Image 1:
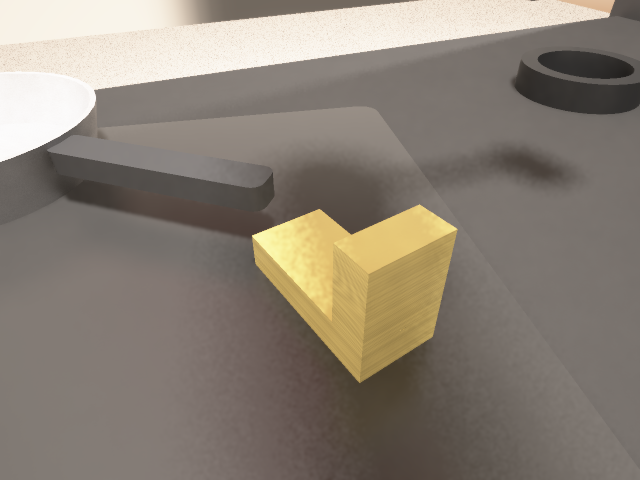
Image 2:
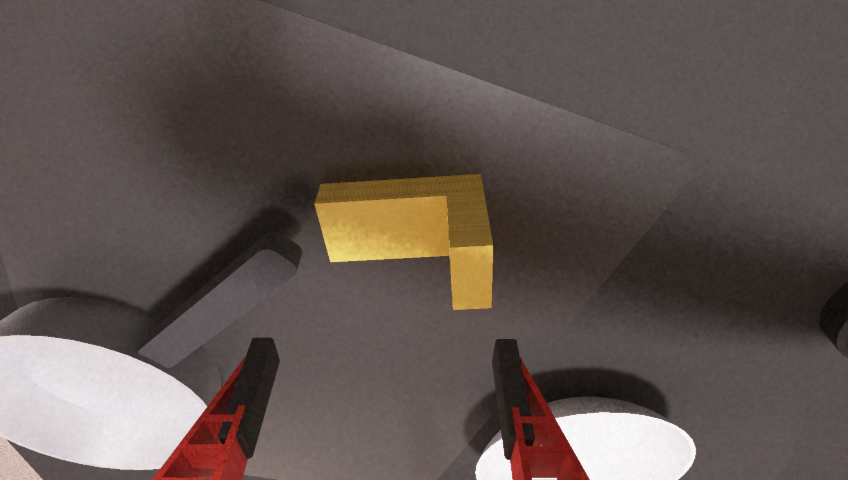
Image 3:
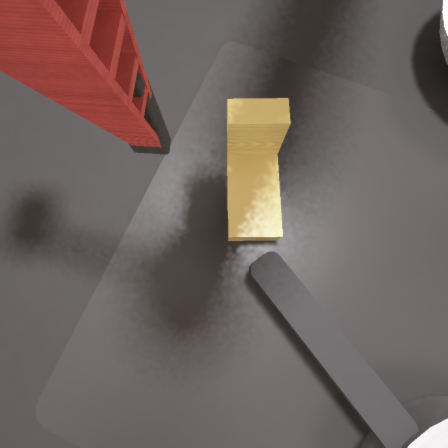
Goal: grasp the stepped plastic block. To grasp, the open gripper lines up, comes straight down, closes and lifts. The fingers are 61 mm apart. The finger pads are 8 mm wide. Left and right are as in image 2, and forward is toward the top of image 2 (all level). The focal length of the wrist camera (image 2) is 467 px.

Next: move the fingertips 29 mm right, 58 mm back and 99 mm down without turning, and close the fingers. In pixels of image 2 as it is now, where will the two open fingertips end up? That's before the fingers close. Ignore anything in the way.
[400, 262] and [516, 263]

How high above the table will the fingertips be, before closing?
26 mm

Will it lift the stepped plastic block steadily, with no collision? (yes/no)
yes

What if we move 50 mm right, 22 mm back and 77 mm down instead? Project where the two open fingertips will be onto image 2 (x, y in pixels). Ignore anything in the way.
[444, 237] and [583, 238]

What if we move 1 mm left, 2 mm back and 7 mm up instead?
[270, 372] and [493, 373]

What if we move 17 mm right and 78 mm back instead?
[361, 473] and [518, 473]

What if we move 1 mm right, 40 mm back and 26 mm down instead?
[317, 358] and [478, 359]

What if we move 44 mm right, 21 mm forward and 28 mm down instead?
[431, 228] and [634, 230]

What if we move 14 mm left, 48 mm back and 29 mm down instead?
[285, 364] and [439, 365]

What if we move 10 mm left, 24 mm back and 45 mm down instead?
[292, 292] and [450, 293]
